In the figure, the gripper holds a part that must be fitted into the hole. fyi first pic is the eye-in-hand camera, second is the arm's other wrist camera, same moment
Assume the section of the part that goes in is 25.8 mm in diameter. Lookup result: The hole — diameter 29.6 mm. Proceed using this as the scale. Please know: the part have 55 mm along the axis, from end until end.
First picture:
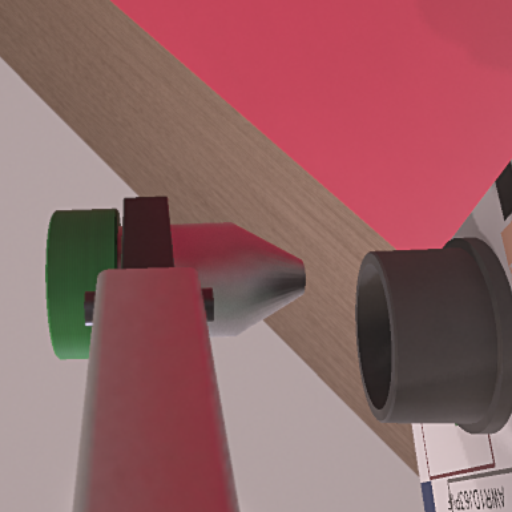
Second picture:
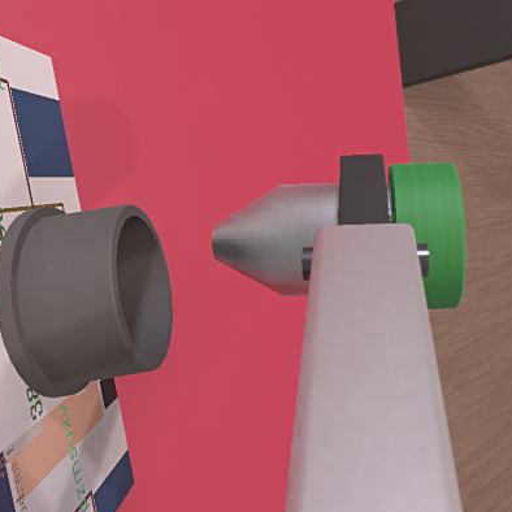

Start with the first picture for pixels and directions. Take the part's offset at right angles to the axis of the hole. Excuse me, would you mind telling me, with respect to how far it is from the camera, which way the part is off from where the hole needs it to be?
Too far from the camera
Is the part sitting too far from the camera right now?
Yes
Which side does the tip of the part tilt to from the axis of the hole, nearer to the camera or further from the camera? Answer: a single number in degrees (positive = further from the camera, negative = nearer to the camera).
7.8
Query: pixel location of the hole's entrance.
x=372, y=335
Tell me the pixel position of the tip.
x=301, y=277
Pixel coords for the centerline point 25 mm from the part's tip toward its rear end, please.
x=190, y=280
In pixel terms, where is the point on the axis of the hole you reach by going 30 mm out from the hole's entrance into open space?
x=224, y=338
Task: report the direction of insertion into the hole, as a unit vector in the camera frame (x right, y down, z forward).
[0.99, -0.04, -0.15]
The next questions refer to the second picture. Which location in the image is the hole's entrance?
x=145, y=285
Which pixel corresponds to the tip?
x=216, y=242
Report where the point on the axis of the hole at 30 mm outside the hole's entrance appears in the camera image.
x=289, y=262
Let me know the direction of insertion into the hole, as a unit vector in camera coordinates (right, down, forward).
[-0.99, 0.16, -0.02]
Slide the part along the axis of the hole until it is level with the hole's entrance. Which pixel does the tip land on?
x=162, y=251
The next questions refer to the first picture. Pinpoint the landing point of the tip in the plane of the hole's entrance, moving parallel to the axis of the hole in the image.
x=359, y=275
